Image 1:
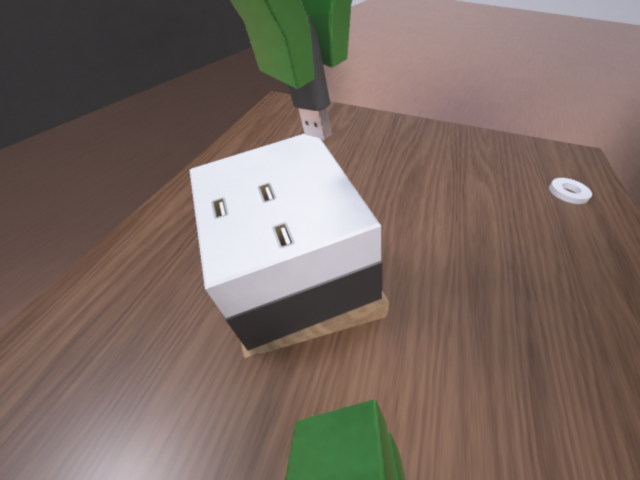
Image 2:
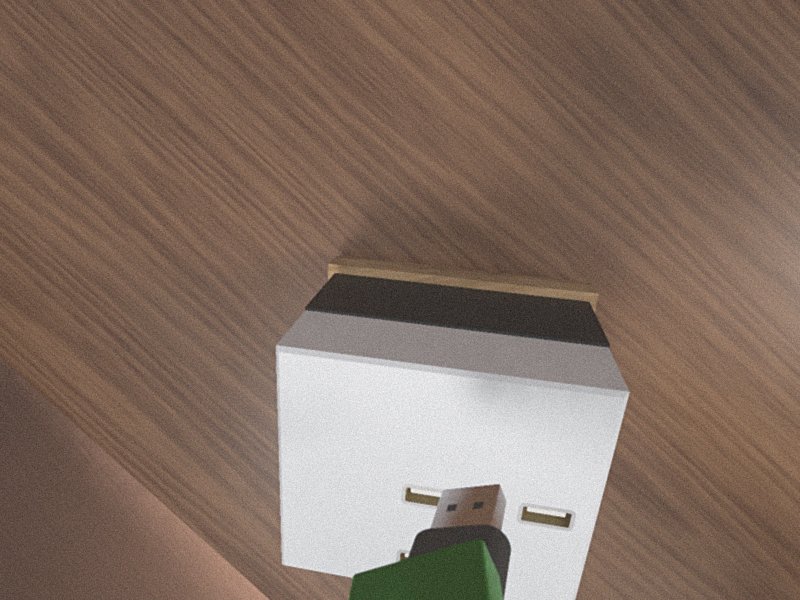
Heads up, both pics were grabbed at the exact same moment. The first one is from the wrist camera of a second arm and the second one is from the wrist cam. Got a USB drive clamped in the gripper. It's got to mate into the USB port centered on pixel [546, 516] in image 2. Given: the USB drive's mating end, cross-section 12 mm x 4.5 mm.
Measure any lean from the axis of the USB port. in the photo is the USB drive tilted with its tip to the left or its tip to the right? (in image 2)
right
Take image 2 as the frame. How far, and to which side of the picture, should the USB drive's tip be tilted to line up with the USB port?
9° to the left
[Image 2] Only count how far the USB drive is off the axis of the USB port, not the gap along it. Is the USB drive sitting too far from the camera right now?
No
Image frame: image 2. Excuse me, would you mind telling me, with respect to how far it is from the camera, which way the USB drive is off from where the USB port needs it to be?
Too near the camera
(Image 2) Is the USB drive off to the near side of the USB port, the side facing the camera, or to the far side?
near
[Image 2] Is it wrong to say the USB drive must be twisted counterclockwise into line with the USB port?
Yes
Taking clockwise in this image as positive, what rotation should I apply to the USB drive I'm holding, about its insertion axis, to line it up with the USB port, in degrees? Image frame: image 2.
+26°
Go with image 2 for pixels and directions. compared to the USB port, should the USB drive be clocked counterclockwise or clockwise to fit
clockwise
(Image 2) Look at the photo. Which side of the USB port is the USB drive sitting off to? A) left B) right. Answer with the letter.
A
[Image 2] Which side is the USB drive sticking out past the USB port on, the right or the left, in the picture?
left
